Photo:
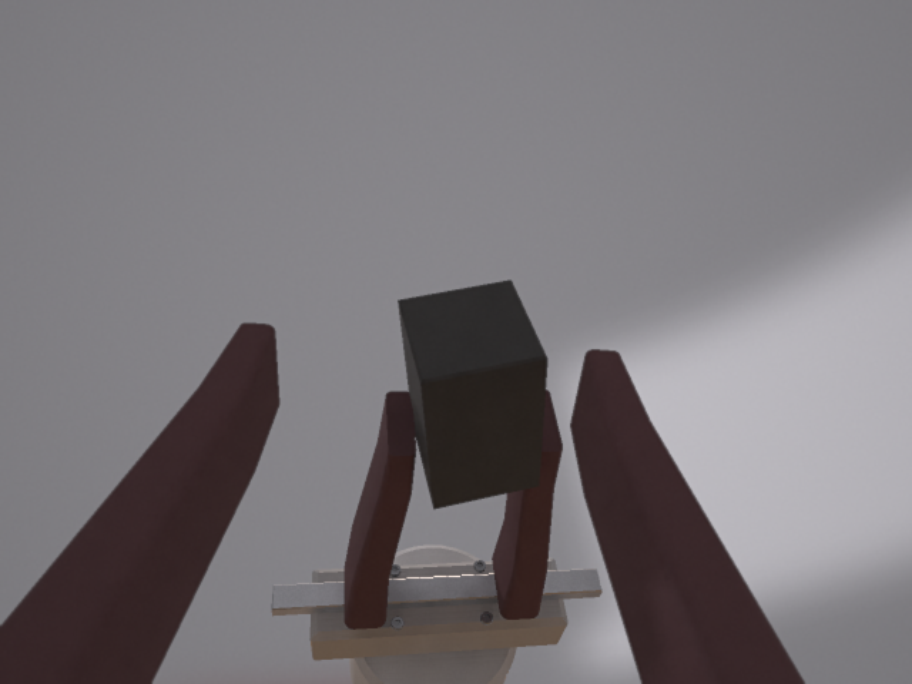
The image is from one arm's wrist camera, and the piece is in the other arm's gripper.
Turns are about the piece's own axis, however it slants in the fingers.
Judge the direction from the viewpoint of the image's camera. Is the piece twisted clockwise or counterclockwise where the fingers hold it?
Counterclockwise
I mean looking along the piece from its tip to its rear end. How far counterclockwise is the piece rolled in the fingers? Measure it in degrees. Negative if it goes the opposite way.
7
